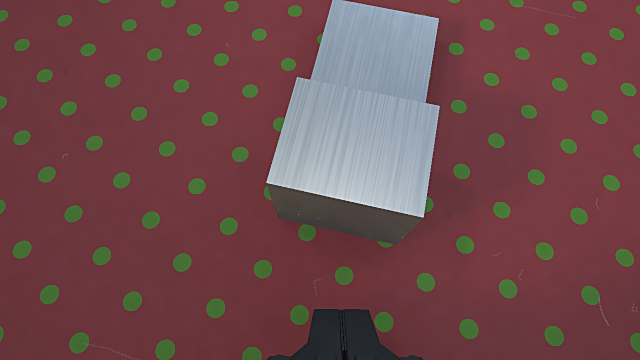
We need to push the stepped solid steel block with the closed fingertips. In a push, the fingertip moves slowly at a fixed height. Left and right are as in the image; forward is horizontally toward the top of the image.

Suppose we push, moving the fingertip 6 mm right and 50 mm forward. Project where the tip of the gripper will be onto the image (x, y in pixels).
[351, 198]

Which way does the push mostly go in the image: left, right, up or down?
up

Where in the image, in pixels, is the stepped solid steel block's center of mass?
[358, 132]

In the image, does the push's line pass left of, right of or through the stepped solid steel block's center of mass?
Through it

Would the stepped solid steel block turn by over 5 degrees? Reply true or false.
false
